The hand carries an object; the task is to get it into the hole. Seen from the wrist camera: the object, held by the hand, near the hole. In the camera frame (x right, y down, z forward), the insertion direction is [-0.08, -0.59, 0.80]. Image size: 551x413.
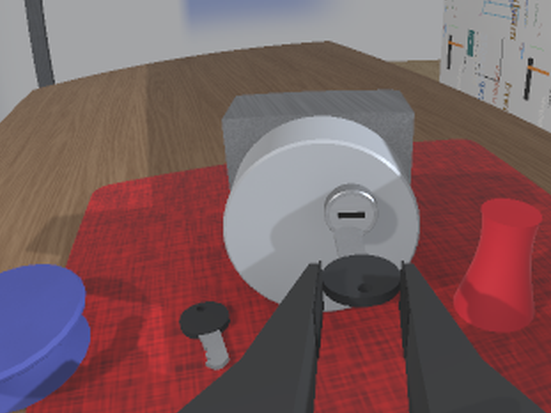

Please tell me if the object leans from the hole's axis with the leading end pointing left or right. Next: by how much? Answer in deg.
4.0° left

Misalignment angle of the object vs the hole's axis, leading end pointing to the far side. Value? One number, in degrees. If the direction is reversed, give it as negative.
1.3

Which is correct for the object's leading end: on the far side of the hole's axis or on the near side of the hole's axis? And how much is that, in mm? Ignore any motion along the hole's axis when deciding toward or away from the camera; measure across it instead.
3 mm to the near side

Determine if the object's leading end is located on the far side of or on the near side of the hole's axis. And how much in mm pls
3 mm to the near side

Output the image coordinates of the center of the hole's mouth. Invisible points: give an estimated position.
(351, 215)

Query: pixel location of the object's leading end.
(347, 228)

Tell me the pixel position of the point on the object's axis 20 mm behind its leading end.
(356, 262)

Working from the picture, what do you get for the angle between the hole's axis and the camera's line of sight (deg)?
27.9

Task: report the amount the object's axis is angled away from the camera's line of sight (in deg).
28.3

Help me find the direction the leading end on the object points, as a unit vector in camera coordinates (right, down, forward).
[-0.15, -0.56, 0.82]

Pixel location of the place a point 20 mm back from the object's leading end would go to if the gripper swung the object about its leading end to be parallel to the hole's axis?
(351, 264)

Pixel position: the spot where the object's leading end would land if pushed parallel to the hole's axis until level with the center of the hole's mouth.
(344, 207)

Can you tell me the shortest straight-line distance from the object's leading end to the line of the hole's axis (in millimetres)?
4
